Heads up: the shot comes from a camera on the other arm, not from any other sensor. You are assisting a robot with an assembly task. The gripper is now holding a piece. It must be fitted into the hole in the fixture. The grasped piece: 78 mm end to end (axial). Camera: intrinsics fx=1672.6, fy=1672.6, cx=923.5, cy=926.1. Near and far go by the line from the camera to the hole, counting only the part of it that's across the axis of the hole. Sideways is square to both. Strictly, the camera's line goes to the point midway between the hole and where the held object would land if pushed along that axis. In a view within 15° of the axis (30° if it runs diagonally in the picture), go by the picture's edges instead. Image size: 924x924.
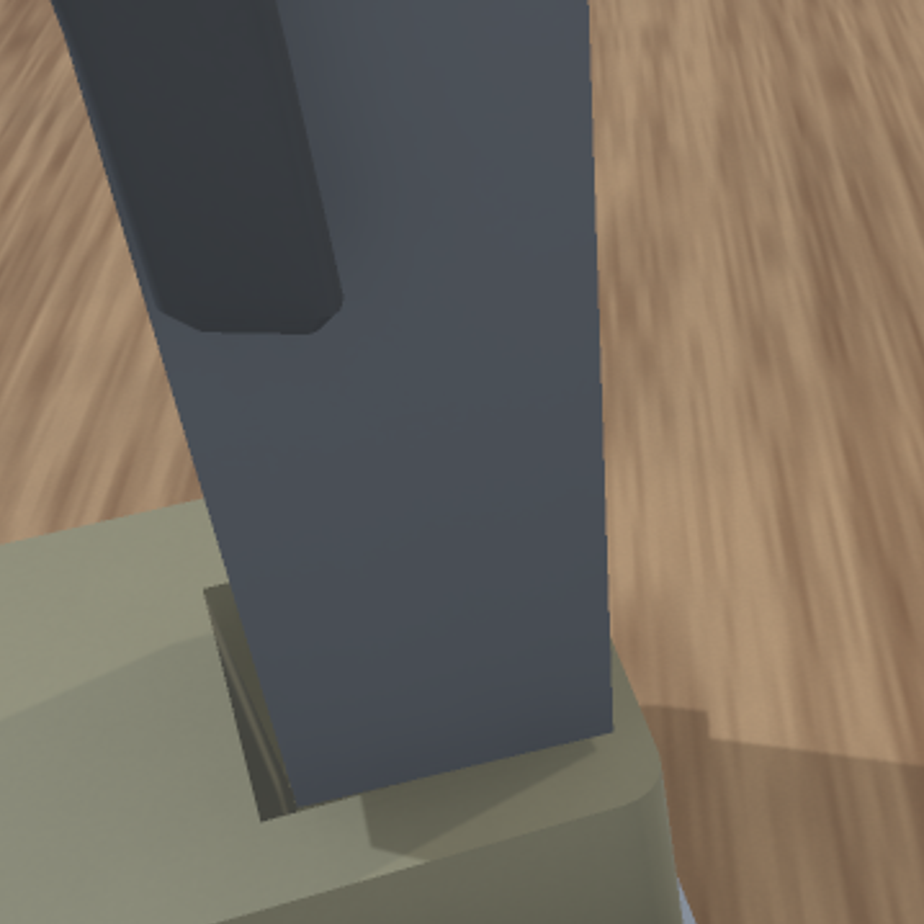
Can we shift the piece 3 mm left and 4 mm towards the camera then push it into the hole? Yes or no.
No. That move goes the wrong way. Swing the piece's back end 4° left and 3° away from the camera, pivoting on its leading end. Move the piece 3 mm left and 4 mm away from the camera. Then slide it straight in.
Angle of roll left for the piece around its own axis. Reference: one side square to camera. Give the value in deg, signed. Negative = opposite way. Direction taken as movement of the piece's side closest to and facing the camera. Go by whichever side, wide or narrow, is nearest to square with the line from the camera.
-7
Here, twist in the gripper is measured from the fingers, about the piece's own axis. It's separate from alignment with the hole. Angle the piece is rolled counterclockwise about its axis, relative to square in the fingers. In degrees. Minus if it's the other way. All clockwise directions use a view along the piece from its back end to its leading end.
19
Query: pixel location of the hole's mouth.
(393, 657)
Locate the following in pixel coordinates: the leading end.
(419, 653)
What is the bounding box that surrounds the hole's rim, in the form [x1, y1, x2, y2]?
[202, 514, 594, 822]
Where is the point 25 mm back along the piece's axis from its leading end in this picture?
(386, 464)
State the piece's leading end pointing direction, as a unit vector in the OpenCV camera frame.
[-0.13, 0.53, 0.84]
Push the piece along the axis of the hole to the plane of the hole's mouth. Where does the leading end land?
(426, 676)
